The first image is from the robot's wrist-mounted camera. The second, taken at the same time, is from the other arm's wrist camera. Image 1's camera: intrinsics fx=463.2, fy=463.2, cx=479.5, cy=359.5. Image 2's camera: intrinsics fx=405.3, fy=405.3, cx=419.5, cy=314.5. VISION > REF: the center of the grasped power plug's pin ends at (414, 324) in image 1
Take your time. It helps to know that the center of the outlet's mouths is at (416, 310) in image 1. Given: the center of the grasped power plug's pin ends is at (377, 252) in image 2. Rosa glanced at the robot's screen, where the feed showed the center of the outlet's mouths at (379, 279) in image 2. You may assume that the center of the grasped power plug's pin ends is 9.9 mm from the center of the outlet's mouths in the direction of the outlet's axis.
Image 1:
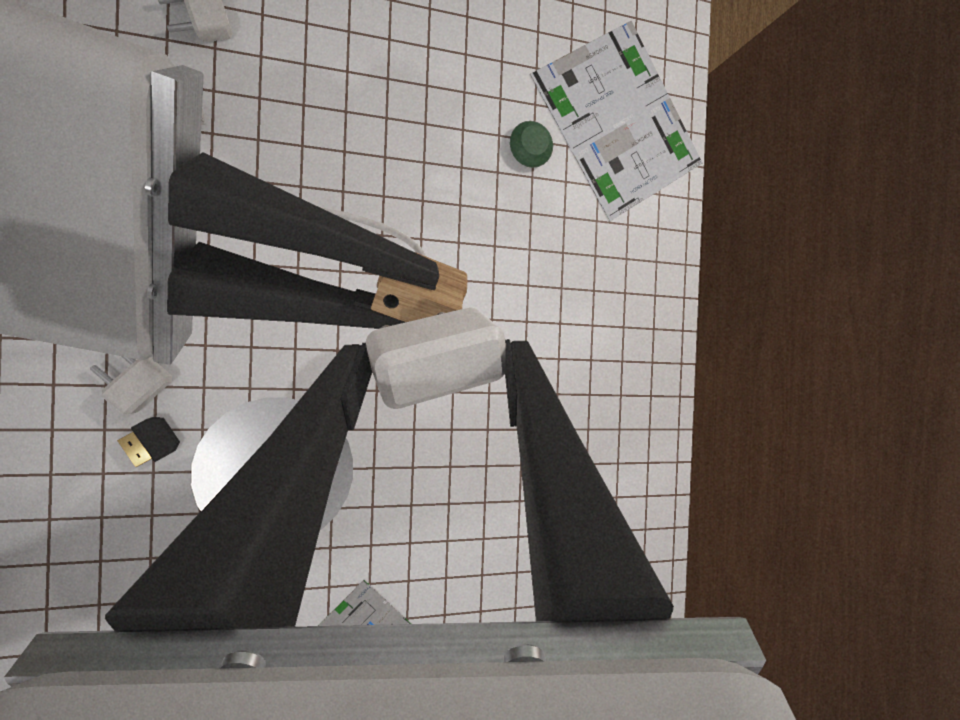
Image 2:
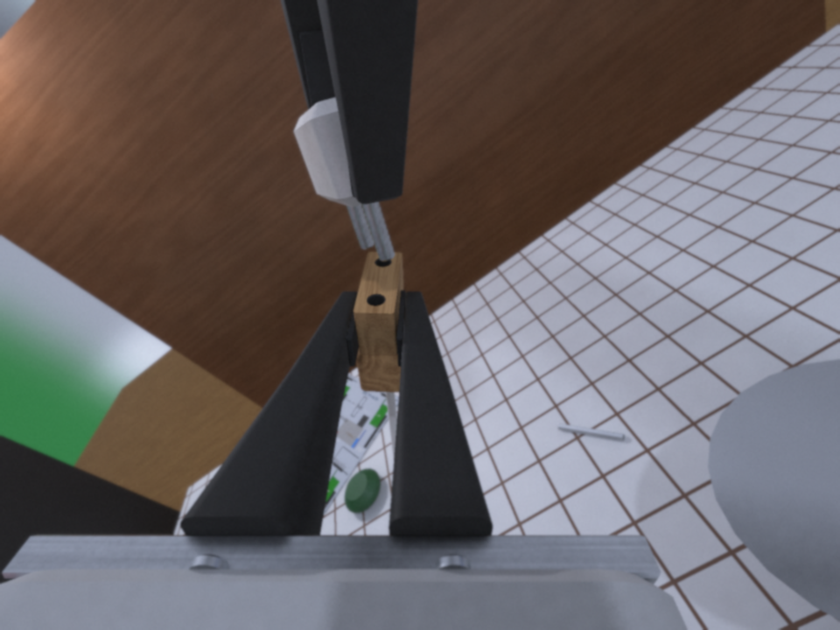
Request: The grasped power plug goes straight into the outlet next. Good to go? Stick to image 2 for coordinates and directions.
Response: No. Tilt the grasped power plug's back end 13 degrees right and 18 degrees closer to the camera, pivoting on its leading end. Turn it 28 degrees clockwise, as seen from its back end. Then guide it straight in.

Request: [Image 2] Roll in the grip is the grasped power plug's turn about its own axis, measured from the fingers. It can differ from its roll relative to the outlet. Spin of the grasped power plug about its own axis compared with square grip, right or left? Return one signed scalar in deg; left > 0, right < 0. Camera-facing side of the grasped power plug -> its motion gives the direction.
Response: -6
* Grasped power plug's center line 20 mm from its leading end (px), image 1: (429, 345)
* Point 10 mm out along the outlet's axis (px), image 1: (413, 324)
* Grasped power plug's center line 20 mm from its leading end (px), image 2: (354, 183)
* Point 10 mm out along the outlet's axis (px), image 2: (377, 252)
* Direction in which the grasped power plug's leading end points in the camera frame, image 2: [0.26, 0.87, 0.42]
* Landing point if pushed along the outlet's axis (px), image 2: (379, 279)
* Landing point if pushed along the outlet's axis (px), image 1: (417, 310)
